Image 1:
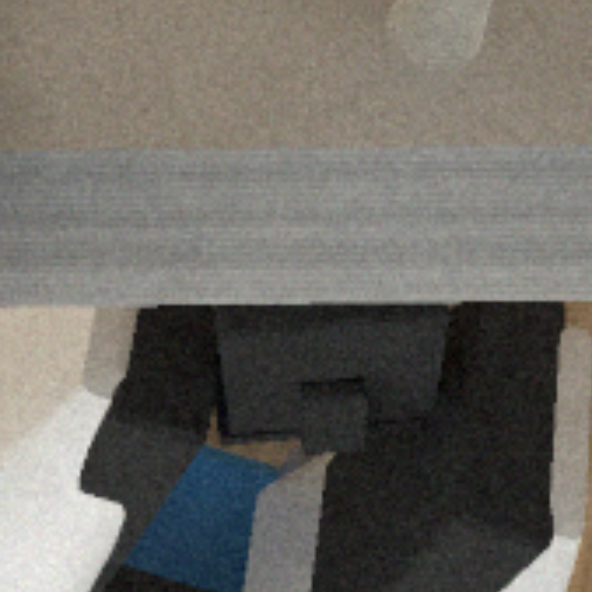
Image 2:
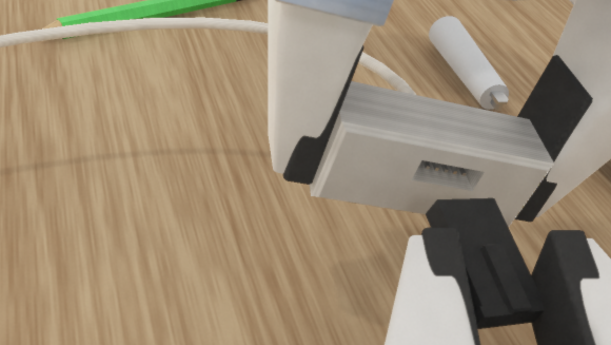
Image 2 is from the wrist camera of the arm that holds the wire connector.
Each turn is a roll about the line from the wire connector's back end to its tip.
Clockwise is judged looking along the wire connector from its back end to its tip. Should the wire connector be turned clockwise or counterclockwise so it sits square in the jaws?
Counterclockwise
